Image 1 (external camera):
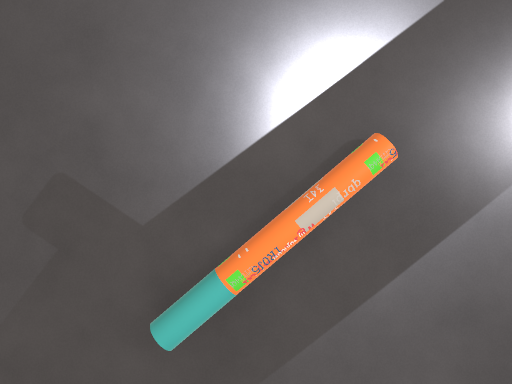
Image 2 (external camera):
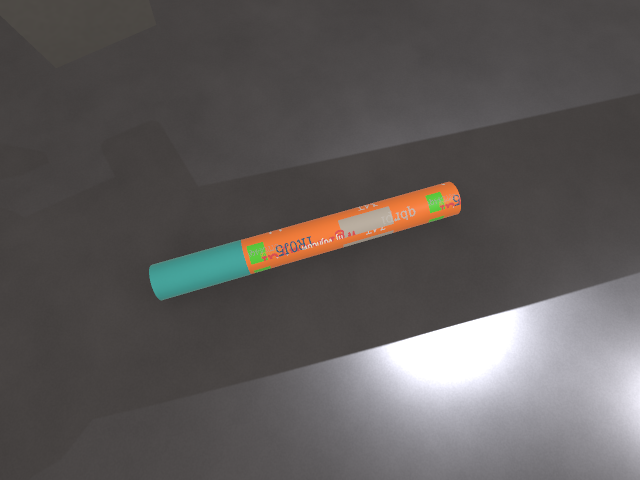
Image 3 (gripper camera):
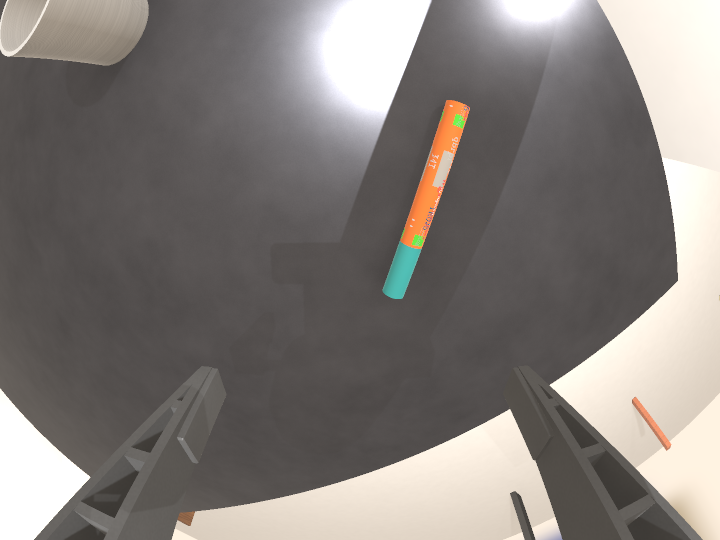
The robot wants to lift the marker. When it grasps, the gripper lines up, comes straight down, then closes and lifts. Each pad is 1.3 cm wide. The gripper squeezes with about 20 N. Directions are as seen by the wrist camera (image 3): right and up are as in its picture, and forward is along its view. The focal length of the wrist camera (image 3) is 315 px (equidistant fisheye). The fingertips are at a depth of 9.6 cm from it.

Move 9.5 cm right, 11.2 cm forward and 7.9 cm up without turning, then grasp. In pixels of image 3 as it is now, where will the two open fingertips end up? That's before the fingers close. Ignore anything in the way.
(431, 208) and (550, 215)

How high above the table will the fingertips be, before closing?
0.5 cm

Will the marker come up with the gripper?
No.
